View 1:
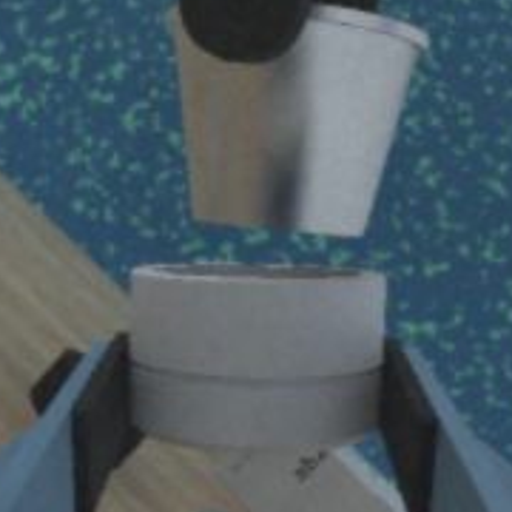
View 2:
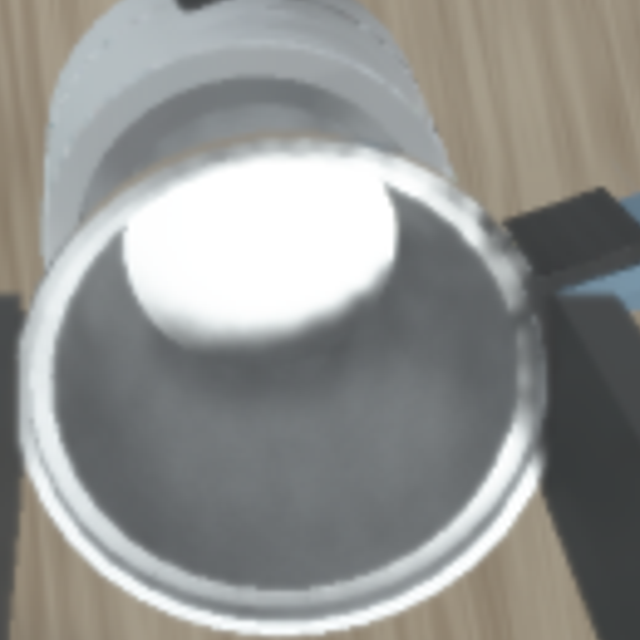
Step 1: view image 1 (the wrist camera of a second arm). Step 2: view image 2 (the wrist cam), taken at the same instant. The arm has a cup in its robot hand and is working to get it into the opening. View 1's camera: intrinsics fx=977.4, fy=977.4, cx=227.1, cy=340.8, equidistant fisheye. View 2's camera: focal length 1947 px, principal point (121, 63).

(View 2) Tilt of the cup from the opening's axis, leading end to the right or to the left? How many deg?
0 degrees
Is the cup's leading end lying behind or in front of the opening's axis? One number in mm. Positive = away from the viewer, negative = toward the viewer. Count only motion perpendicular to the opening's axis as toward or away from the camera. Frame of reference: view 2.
-3
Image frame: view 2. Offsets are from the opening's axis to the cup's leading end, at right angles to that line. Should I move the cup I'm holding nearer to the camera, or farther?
I should move it farther.
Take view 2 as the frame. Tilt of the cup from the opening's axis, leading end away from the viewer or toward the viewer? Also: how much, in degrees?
4 degrees away
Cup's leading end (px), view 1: (278, 227)
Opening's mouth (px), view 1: (258, 270)
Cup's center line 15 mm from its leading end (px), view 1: (287, 127)
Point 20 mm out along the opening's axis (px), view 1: (260, 138)
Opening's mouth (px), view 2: (251, 238)
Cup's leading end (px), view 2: (259, 241)
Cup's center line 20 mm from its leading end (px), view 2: (276, 338)
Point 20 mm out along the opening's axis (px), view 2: (270, 347)
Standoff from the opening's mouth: 7 mm
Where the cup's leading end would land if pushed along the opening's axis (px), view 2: (253, 208)
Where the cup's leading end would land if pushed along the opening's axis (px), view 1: (277, 271)
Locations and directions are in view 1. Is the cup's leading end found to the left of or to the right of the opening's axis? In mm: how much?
3 mm right
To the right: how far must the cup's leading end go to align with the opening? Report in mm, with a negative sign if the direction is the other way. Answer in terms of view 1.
-3
